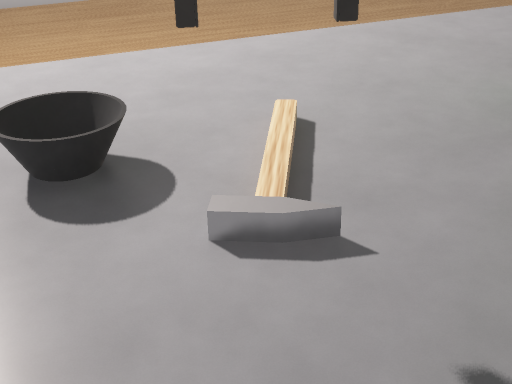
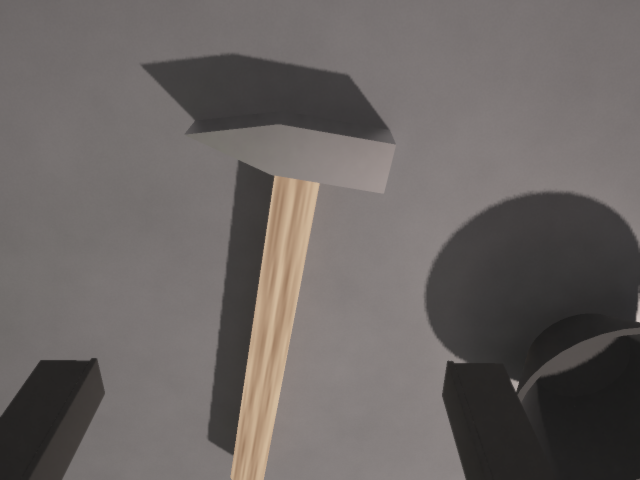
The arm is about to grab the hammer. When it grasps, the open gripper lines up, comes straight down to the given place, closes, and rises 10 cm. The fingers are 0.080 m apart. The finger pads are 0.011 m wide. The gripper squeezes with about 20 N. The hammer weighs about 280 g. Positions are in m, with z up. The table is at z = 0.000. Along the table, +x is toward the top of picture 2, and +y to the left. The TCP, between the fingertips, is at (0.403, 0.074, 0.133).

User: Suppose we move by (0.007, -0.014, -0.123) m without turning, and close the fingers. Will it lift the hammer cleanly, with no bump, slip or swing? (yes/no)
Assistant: yes

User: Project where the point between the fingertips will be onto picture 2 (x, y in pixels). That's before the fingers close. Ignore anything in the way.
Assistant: (326, 169)

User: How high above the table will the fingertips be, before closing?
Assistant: 0.010 m

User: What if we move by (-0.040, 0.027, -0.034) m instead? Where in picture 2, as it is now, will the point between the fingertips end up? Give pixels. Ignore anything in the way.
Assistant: (204, 399)

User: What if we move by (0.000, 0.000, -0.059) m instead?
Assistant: (287, 254)

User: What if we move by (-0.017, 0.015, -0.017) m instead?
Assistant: (227, 381)
